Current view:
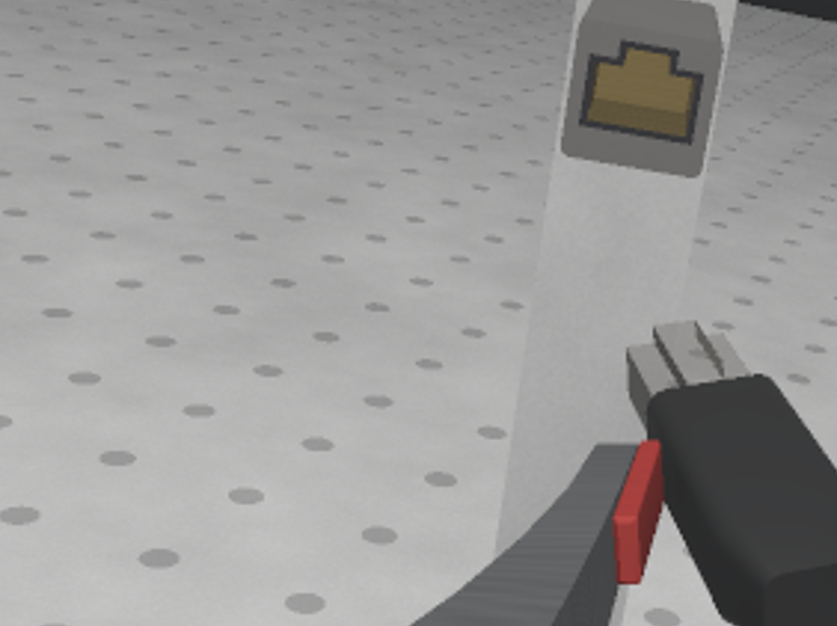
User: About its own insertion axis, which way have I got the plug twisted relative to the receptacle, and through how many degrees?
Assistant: Counterclockwise, through 13 degrees.
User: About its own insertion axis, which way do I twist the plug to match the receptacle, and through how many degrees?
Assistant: Clockwise, through 13 degrees.
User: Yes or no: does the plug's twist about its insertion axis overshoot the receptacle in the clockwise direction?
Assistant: No
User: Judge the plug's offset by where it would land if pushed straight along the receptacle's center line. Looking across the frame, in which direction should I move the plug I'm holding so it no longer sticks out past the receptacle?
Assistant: To the left.
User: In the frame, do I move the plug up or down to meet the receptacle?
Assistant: up
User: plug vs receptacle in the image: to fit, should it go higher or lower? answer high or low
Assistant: high
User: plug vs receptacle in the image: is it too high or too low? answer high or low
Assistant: low
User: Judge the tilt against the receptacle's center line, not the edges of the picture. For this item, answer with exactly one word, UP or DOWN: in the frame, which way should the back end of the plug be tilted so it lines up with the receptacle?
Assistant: UP
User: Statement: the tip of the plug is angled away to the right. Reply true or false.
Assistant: false
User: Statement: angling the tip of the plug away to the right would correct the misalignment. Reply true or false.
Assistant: true
